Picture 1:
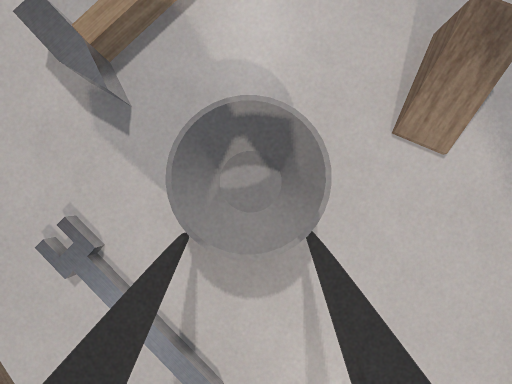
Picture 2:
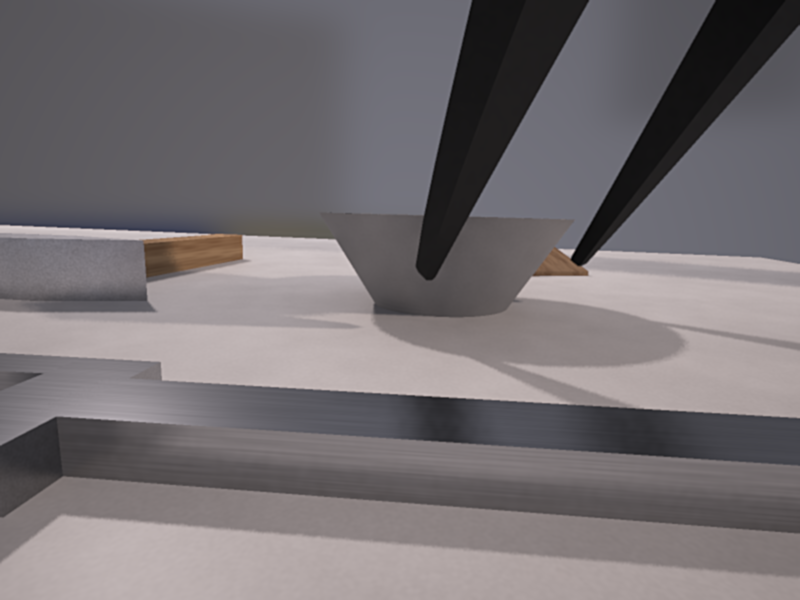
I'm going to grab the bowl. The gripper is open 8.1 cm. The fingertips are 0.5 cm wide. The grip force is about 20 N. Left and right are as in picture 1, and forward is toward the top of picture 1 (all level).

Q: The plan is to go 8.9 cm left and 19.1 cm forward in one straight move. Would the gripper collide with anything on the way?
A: Yes.
